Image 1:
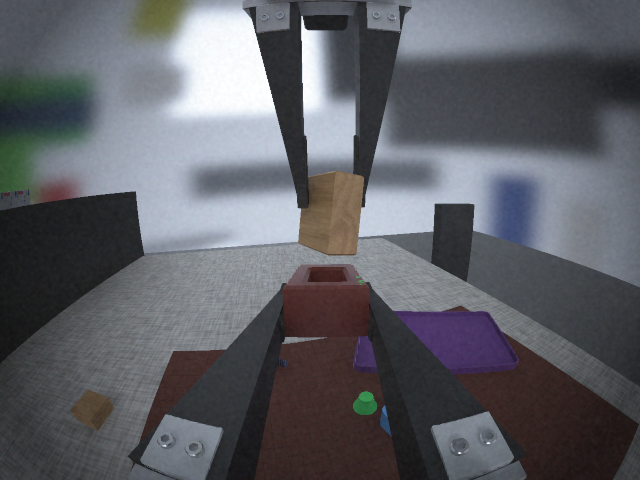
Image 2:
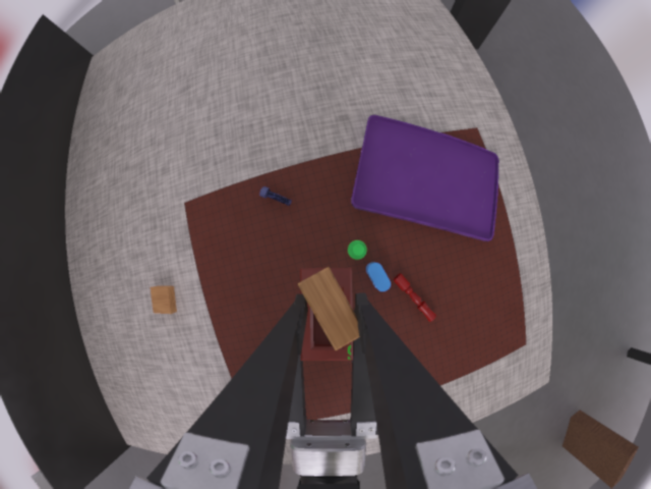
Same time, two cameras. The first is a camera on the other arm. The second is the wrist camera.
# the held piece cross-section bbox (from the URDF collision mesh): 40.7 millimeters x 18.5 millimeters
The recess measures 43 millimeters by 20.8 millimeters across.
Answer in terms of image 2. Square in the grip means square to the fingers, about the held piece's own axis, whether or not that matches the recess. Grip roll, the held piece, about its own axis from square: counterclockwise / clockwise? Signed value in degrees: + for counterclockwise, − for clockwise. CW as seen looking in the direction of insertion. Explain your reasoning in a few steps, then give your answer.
Across its leading end, its midline runs from (314, 309) to (335, 297)
Square in the fingers, that would run from (312, 303) to (336, 302)
So it's rolled about 28° counterclockwise
So: 28
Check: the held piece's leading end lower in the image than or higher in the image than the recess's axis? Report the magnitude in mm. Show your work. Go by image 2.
Leading end at (324, 303), recess at (327, 318)
Gap along the axis ≈ 12.7 mm
Pushed straight in, it lands at (325, 302)
Its miss has a component of 15.7 px up in the image
Scale that way ≈ 1.35 px/mm
Offset = 15.7 / 1.35 = 11.6 mm
So: higher, 11.6 mm
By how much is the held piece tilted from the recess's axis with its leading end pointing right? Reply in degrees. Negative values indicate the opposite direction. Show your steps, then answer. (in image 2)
Leading end at (324, 303)
30 mm back along its center line: (329, 307)
If it were straight, that would be at (323, 304)
The difference has a component of 5.9 px right
At about 1.75 px/mm, that's 5.9 / 1.75 = 3.4 mm
Its tail end leans asin(3.4 / 30) = 7° that way, so its leading end points left
So: -7
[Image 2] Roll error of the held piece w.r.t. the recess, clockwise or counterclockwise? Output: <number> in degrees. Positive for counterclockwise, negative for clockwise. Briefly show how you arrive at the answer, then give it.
Across its leading end, its midline runs from (314, 309) to (335, 297)
Matched to the recess, that would run from (312, 303) to (336, 303)
So it's rolled about 29° counterclockwise
So: 29
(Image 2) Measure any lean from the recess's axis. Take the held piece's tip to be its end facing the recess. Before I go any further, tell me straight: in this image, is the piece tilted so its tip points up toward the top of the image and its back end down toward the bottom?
Yes
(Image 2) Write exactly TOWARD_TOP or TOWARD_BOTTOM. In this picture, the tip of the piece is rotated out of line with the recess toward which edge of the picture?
TOWARD_TOP
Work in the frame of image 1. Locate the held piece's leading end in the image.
(324, 249)
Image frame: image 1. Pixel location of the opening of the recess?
(327, 273)
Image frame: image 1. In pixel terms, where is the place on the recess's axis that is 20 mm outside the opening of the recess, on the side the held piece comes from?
(326, 238)
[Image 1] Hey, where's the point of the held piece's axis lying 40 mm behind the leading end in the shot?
(330, 183)
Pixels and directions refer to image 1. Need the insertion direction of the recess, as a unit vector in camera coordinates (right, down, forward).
[0.02, 1.00, 0.04]
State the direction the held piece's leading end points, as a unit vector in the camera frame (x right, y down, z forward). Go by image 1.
[-0.09, 0.99, 0.11]
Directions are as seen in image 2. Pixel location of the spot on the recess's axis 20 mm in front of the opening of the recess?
(326, 320)
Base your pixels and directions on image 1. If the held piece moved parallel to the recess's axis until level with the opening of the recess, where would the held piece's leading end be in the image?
(324, 270)
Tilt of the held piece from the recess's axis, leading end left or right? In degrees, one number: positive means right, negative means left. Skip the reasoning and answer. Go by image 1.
-6
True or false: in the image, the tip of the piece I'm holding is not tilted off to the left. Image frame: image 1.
False
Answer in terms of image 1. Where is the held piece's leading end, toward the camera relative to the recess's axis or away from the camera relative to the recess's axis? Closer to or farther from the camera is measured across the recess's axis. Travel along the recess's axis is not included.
away
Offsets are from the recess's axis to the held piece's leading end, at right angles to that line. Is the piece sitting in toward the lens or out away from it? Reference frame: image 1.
out
